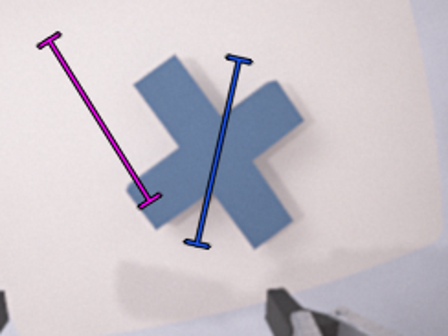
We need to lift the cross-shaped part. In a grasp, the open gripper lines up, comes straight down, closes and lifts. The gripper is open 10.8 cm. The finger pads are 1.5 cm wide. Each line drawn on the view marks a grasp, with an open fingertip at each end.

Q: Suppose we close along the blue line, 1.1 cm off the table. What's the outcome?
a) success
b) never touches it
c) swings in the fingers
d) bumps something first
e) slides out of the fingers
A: a
